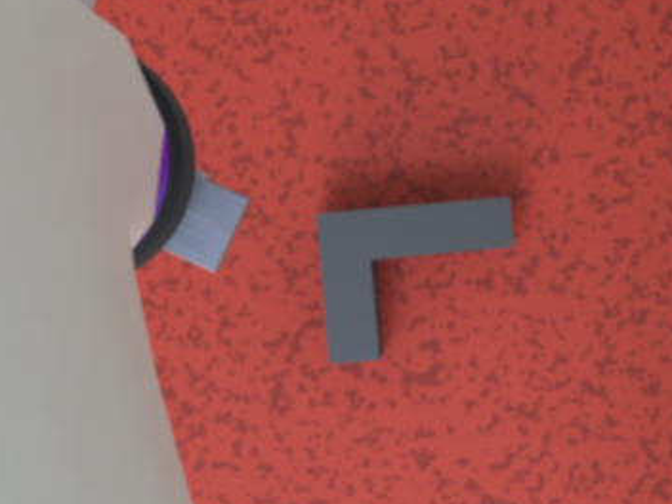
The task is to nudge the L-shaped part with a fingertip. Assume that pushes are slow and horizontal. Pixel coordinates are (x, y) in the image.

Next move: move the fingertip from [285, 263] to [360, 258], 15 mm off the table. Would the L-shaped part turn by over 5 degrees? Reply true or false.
false

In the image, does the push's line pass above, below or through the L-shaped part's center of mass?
Through it

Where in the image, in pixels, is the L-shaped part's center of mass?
[395, 257]

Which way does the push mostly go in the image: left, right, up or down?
right
